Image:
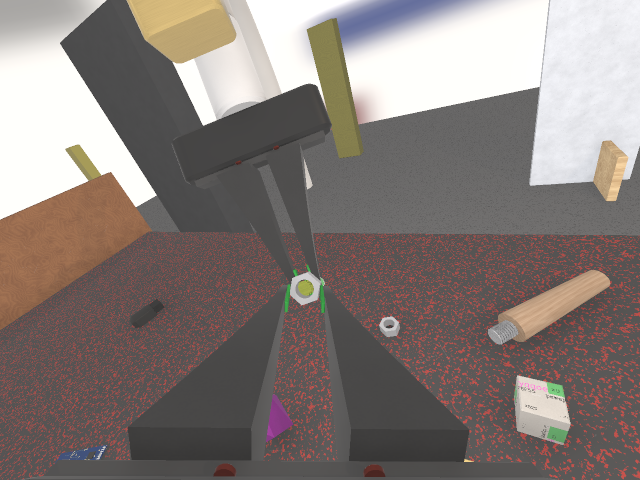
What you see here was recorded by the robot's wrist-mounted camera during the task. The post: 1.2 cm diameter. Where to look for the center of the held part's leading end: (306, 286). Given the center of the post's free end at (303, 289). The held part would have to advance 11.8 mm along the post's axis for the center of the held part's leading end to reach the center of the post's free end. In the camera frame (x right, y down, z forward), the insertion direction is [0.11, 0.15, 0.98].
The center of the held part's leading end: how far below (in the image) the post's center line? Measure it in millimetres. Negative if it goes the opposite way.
-2.2
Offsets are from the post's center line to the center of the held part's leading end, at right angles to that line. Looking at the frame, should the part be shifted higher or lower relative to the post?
Lower
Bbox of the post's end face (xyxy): [295, 281, 310, 296]
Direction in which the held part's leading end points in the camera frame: [0.12, 0.05, 0.99]
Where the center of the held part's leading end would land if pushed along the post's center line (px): (309, 286)
